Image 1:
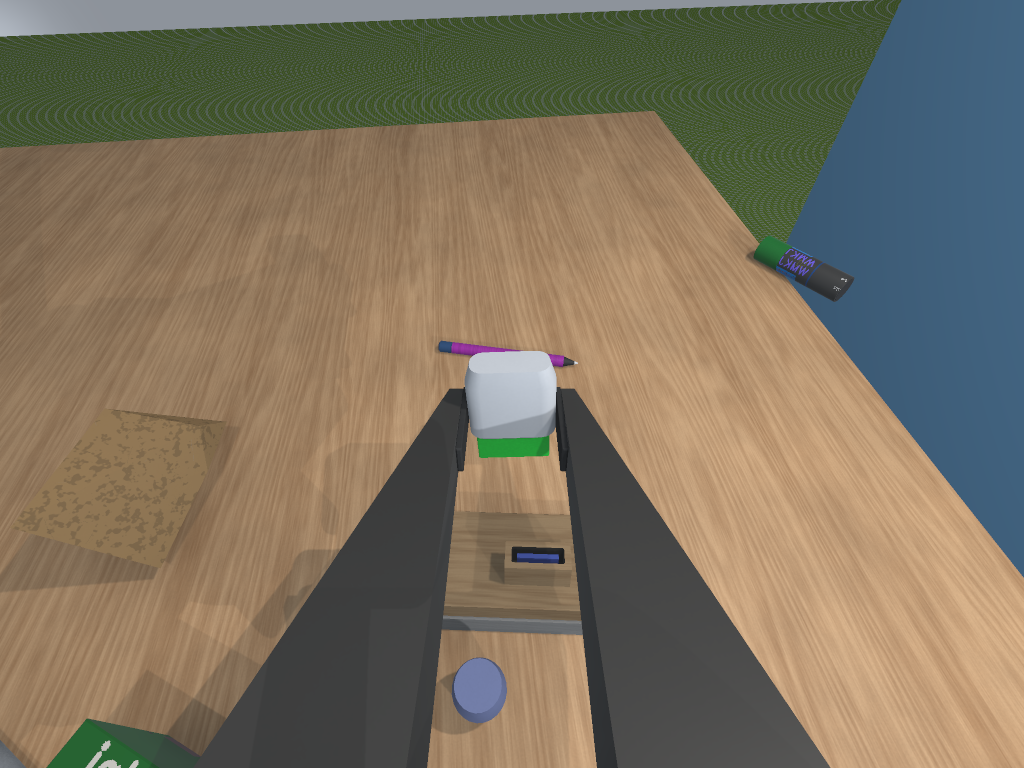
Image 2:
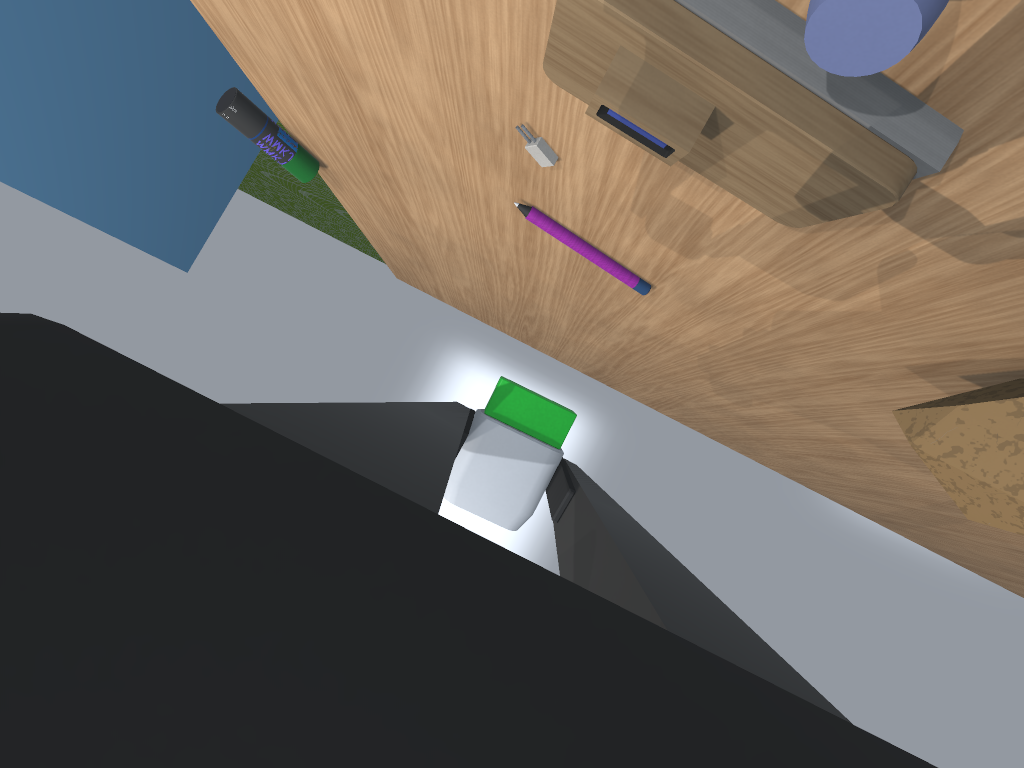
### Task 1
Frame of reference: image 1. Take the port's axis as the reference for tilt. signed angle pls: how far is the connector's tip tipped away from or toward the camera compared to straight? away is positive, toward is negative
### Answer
+3°
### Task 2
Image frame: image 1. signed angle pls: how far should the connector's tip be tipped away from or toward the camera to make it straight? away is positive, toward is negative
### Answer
-3°
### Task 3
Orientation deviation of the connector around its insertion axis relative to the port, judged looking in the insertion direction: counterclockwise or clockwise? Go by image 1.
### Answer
counterclockwise
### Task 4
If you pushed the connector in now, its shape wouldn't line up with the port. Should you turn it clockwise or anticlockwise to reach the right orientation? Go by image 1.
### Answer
Turn it clockwise.
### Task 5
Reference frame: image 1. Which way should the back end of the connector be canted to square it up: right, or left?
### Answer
It should be canted right.
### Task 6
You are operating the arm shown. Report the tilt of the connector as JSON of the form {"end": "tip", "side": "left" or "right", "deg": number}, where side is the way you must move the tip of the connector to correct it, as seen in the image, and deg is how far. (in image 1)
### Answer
{"end": "tip", "side": "left", "deg": 2}
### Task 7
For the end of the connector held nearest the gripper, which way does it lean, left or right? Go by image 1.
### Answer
left
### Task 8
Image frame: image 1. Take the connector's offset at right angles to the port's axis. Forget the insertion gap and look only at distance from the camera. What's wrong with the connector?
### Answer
Too close to the camera.
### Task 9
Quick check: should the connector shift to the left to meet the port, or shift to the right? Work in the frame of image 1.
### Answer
It should shift to the right.
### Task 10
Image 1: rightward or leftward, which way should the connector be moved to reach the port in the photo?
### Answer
rightward
